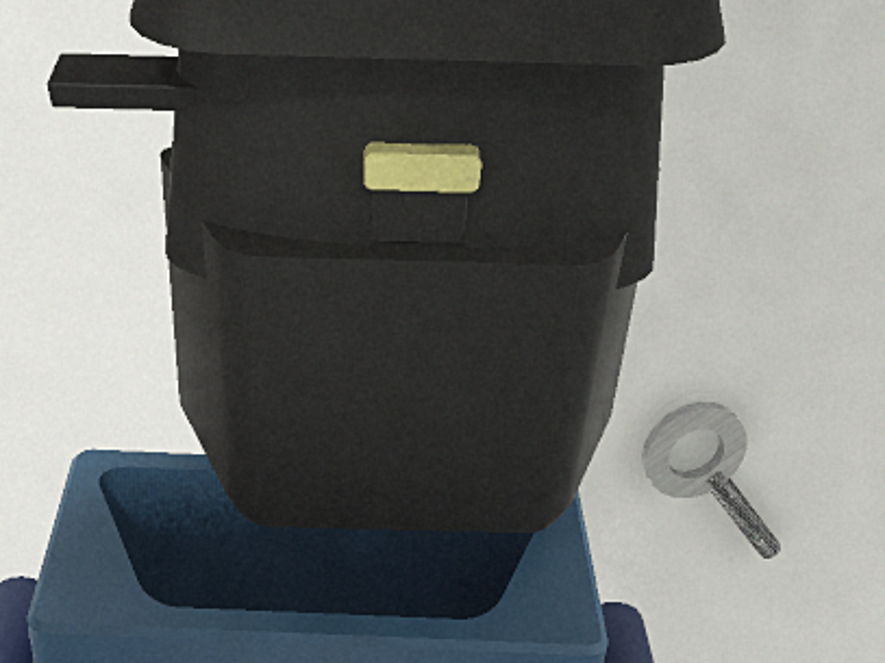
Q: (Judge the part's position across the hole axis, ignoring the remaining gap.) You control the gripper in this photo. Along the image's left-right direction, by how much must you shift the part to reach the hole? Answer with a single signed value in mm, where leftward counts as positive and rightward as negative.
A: +4.0 mm
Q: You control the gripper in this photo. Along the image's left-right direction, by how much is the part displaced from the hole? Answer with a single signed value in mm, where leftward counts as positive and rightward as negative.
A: -4.0 mm
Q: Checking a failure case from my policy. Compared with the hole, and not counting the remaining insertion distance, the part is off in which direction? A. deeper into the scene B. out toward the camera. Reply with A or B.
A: A
